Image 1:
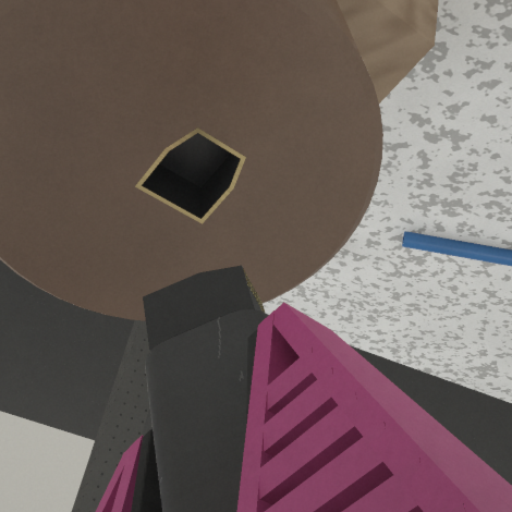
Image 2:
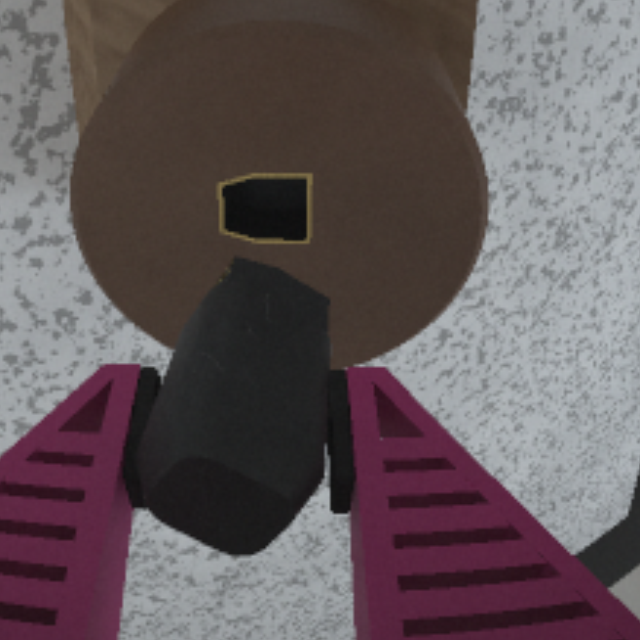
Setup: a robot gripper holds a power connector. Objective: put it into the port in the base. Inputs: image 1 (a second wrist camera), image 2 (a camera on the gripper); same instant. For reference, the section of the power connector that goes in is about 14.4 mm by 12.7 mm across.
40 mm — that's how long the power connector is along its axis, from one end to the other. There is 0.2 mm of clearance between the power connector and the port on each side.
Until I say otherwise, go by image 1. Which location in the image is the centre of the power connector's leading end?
[206, 302]
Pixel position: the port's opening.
[195, 174]
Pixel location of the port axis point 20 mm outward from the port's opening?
[194, 246]
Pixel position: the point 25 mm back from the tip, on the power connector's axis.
[240, 455]
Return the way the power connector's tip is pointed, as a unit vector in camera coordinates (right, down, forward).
[-0.21, -0.58, 0.79]
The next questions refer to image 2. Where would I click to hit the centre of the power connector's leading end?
[262, 304]
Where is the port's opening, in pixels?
[264, 209]
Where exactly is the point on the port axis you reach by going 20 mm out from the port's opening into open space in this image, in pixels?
[259, 278]
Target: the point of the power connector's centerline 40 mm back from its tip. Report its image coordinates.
[220, 508]
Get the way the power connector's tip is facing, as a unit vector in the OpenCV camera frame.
[0.09, -0.34, 0.94]
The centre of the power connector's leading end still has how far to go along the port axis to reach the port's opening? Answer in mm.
29.7 mm
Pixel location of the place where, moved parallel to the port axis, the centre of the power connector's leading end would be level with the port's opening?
[270, 194]
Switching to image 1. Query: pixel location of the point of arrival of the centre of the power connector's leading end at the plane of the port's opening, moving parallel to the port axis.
[205, 186]
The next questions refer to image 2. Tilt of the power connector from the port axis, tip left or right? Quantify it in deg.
right, 4°
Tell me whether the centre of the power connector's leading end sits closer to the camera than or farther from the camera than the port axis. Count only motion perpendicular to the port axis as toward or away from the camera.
closer
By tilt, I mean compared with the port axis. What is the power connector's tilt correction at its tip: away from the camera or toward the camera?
The tip needs 9° toward the camera.
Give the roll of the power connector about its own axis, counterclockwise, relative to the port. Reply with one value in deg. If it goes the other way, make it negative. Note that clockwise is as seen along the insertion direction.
-32
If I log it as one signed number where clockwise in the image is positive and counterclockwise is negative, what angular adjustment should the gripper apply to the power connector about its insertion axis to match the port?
-32°
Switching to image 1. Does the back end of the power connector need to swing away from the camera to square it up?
No
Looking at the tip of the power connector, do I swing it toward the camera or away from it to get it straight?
Away
